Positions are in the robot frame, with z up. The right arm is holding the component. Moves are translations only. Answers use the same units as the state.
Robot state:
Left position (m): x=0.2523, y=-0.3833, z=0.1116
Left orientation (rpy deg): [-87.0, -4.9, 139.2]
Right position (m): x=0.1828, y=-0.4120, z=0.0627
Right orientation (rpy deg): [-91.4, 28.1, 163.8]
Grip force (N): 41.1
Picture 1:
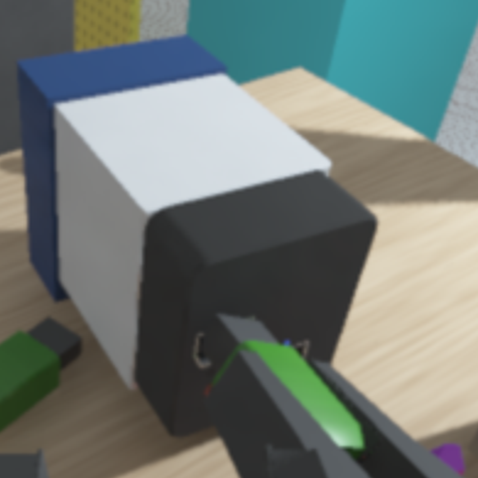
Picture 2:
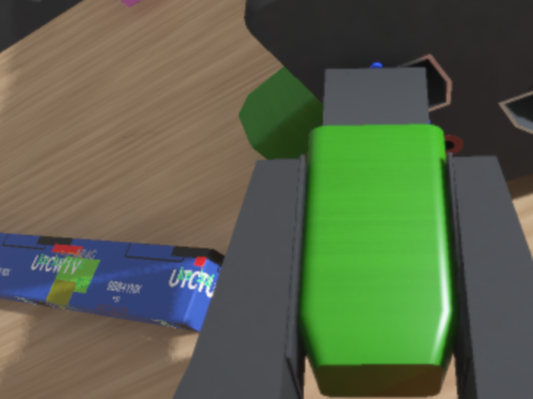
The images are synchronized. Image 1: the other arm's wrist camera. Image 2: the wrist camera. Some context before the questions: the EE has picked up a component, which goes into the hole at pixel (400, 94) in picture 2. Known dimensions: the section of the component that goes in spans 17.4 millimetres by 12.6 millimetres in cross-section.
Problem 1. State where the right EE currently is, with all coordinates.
x=0.1828, y=-0.4120, z=0.0627

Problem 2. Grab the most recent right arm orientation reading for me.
[-91.4, 28.1, 163.8]
